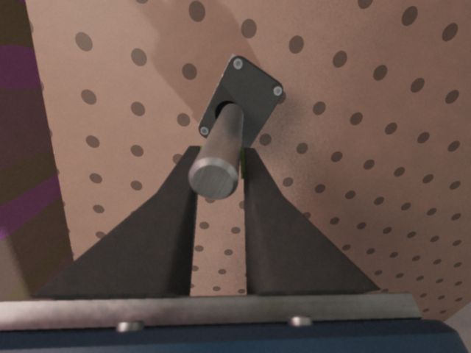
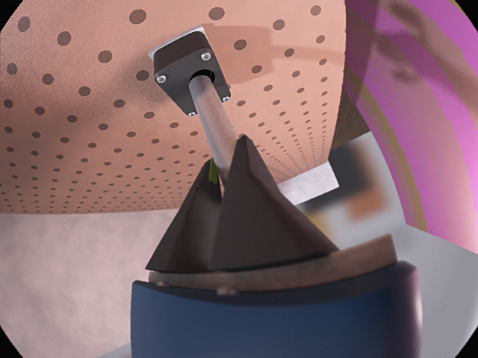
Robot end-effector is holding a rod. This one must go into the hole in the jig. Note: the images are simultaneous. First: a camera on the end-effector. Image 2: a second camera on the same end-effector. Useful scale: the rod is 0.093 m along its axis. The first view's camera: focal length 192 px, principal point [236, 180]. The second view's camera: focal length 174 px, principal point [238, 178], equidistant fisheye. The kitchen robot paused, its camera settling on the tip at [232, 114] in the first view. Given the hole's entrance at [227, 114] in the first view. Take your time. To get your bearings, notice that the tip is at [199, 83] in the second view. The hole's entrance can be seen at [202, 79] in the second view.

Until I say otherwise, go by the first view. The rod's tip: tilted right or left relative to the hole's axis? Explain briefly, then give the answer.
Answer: Tip at [232, 114]
50 mm back along its center line: [225, 137]
If it were straight, that would be at [236, 131]
The difference has a component of 10.4 px left
At about 1.99 px/mm, that's 10.4 / 1.99 = 5.2 mm
Its tail end leans asin(5.2 / 50) = 6° that way, so its tip points right
=> right
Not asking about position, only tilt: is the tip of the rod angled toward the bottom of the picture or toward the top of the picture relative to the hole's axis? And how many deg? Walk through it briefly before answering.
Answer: Tip at [232, 114]
50 mm back along its center line: [225, 137]
If it were straight, that would be at [236, 131]
The difference has a component of 6.5 px toward the bottom of the picture
At about 1.98 px/mm, that's 6.5 / 1.98 = 3.3 mm
Its tail end leans asin(3.3 / 50) = 4° that way, so its tip points toward the top of the picture
=> up, 4°
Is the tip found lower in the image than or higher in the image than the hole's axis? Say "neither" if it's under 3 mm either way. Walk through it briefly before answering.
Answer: Tip at [232, 114], hole at [227, 114]
Gap along the axis ≈ 0.9 mm
Pushed straight in, it lands at [232, 114]
Its miss has a component of 0.3 px toward the bottom of the picture
Scale that way ≈ 1.43 px/mm
Offset = 0.3 / 1.43 = 0.2 mm
=> neither
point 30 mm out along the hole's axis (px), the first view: [228, 122]
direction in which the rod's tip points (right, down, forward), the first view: [0.05, -0.52, 0.85]
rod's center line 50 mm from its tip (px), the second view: [220, 133]
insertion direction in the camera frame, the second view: [-0.33, -0.92, 0.23]
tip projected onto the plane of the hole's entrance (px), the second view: [199, 82]
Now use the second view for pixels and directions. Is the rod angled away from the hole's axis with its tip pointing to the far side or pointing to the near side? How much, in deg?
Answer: far side, 7°
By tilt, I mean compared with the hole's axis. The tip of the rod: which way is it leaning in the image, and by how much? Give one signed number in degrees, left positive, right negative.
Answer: 2°
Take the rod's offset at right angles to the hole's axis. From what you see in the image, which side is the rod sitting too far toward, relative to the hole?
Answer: The left
